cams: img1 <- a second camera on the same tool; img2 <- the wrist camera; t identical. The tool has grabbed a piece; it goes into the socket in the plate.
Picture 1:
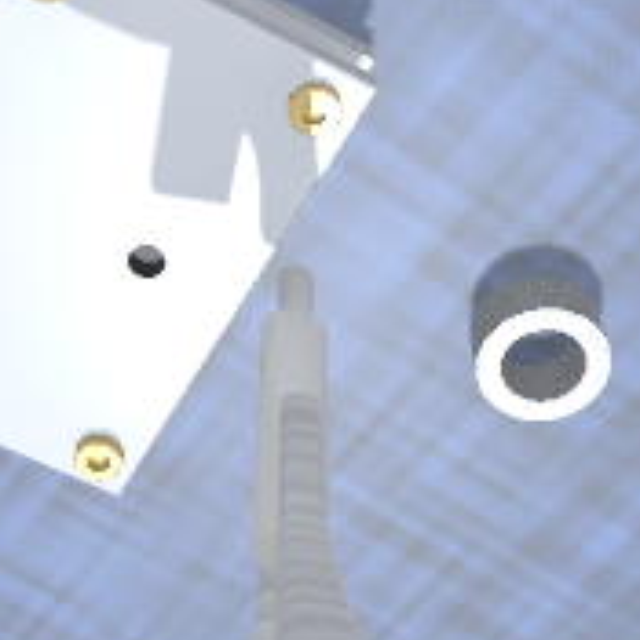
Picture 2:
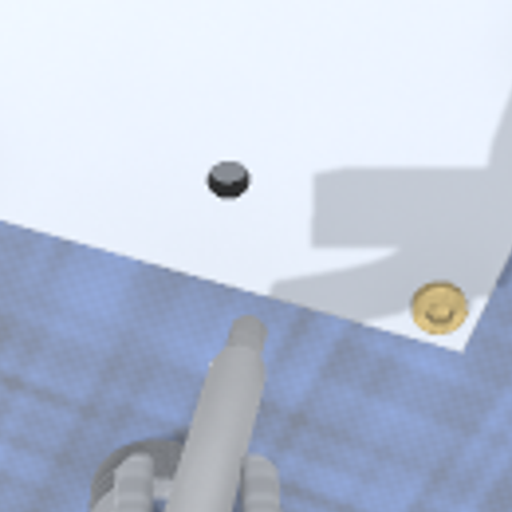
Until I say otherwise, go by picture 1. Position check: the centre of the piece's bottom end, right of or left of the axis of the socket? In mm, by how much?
18 mm right
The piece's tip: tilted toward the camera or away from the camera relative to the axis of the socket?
Toward
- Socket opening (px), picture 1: (146, 261)
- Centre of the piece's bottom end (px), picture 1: (295, 278)
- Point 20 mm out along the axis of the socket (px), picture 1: (131, 352)
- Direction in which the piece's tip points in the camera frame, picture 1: [0.02, -0.60, 0.80]
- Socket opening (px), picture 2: (228, 180)
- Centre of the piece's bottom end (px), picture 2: (249, 330)
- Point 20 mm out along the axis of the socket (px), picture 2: (232, 271)
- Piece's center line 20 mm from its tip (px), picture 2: (219, 434)
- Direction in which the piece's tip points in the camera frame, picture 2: [0.18, -0.45, 0.87]
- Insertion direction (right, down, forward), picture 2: [0.00, -0.44, 0.90]
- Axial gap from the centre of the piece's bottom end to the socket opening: 2 mm
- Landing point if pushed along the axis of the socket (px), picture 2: (248, 318)
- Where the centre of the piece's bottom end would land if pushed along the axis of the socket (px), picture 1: (295, 268)
